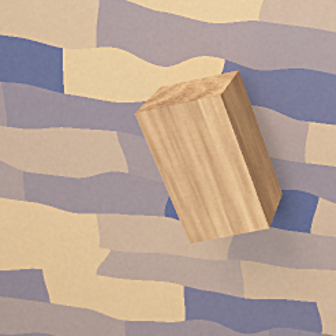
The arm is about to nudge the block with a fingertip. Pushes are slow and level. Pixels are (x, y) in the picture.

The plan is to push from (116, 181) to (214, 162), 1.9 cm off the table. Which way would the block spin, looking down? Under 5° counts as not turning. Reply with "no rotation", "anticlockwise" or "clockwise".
no rotation
